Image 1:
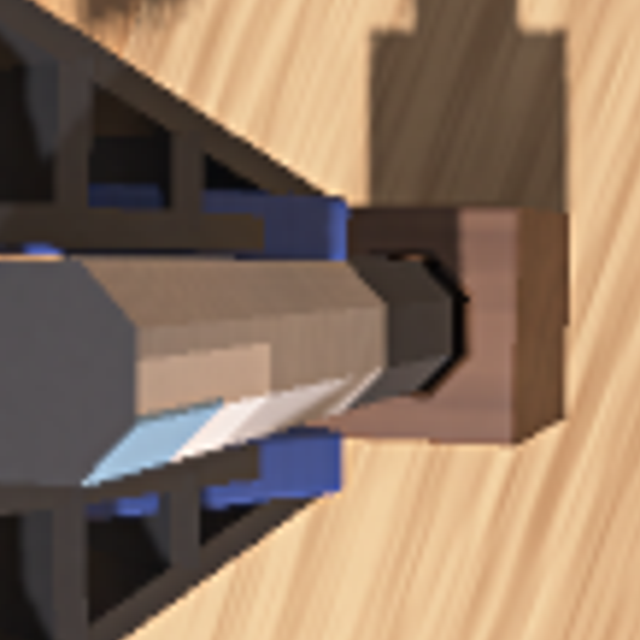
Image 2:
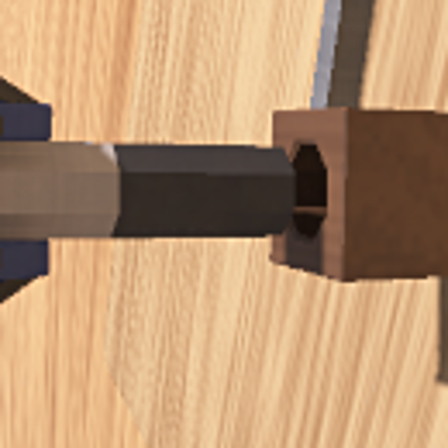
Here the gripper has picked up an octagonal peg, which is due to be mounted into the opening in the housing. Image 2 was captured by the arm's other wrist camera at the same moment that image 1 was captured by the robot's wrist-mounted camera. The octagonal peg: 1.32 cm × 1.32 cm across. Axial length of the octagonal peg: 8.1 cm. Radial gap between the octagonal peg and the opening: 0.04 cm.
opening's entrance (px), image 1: (400, 323)
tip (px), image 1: (389, 324)
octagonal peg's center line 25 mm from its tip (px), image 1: (315, 334)
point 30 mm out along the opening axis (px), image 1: (314, 334)
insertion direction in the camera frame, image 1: [0.08, 0.00, 1.00]
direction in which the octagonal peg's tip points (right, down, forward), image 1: [0.08, 0.00, 1.00]
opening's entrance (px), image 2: (303, 190)
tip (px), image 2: (275, 190)
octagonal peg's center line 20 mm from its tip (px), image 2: (146, 190)
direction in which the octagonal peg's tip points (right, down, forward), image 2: [0.91, 0.02, 0.42]
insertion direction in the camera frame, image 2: [0.91, 0.02, 0.42]
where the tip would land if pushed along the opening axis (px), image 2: (303, 190)
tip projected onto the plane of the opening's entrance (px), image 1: (401, 323)
